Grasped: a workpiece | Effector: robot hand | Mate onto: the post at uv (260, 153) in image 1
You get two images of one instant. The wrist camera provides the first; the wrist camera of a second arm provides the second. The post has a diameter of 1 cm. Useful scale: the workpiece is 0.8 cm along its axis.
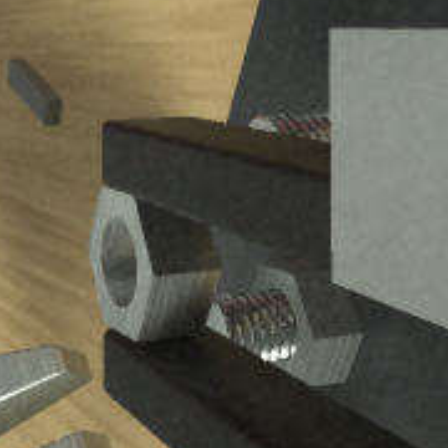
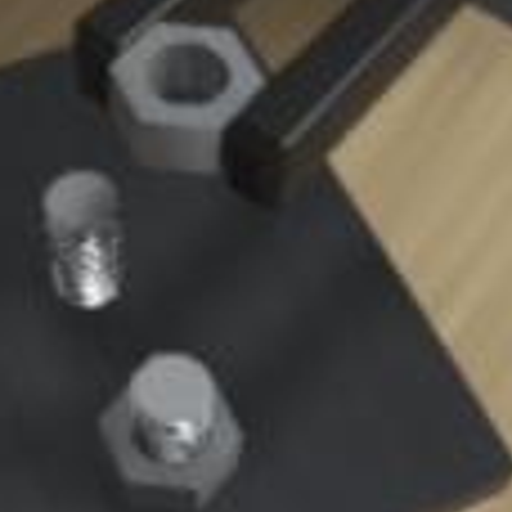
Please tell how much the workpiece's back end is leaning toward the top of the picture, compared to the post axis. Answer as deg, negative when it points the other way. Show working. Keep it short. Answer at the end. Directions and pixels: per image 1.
Leading end at (184, 255)
10 mm back along its center line: (106, 262)
If it were straight, that would be at (106, 262)
The difference has a component of 0.0 px toward the bottom of the picture
At about 9.01 px/mm, that's 0.0 / 9.01 = 0.0 mm
Its back end leans asin(0.0 / 10) = 0° that way
Answer: 0
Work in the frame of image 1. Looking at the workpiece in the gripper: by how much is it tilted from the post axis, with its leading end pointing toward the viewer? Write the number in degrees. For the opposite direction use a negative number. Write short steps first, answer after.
Leading end at (184, 255)
10 mm back along its center line: (106, 262)
If it were straight, that would be at (106, 262)
The difference has a component of 0.0 px toward the viewer
At about 3.4 px/mm, that's 0.0 / 3.4 = 0.0 mm
Its back end leans asin(0.0 / 10) = 0° that way
Answer: 0
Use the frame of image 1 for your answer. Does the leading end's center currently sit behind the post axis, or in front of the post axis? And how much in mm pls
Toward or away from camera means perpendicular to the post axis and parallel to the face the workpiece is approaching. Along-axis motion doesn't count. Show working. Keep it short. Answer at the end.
Image 1: leading end at (184, 255), post at (260, 153)
Image 2: leading end at (185, 120), post at (82, 198)
Let g be the gap along the axis, d the offset away from image 1's camera, and s the offset downward in image 1
s ≈ 11.6 mm
In image 1 it looks 9.8 mm out along the axis: 0.85 g + 0.52 d - 0.02 s = 9.8
In image 2 it looks 8.7 mm out along the axis: 0.6 g - 0.67 d - 0.44 s = 8.7
Solving: g = 15.8 mm, d = -6.5 mm
Answer: 6.5 mm in front
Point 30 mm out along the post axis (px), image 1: (45, 166)
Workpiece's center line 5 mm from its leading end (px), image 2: (186, 93)
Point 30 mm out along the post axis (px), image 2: (72, 40)
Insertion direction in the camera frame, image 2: [0.01, 0.65, 0.76]
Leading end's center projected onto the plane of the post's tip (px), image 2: (181, 197)
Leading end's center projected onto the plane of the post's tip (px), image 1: (299, 244)
